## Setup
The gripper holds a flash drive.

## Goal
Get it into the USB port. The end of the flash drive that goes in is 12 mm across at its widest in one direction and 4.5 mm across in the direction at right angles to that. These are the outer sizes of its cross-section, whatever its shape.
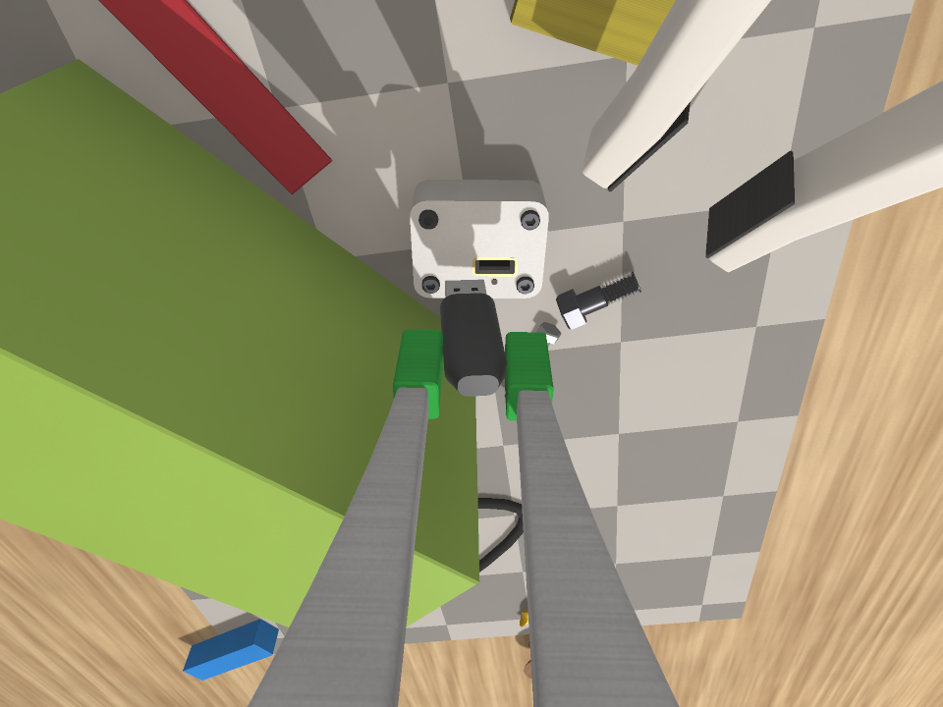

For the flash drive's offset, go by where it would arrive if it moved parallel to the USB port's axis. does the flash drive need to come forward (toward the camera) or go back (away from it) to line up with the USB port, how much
forward, 2.0 mm

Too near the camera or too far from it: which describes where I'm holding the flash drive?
Too far from it.

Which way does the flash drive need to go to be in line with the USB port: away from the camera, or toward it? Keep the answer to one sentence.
It needs to go toward the camera.

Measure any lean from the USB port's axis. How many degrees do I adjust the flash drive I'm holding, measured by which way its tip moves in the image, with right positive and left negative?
4°

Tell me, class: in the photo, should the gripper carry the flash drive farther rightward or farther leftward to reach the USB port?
It should carry it farther rightward.

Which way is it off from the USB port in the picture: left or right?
Left
